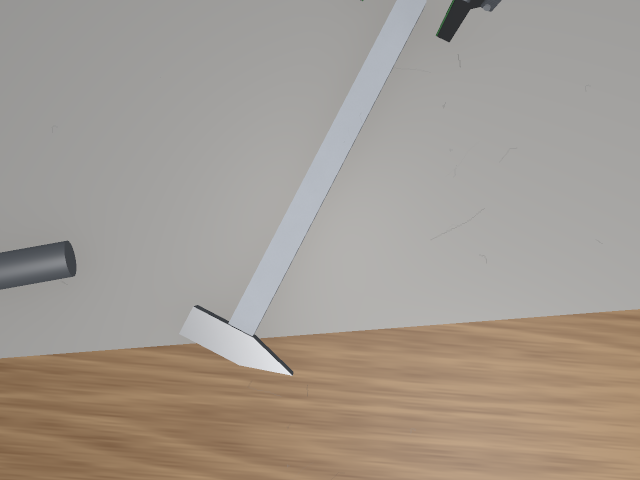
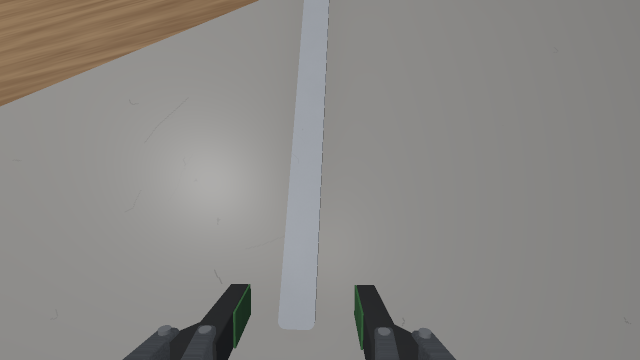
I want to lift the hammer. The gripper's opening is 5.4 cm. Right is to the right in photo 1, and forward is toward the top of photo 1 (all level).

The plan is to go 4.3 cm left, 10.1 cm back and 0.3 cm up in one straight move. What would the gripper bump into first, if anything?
Nothing
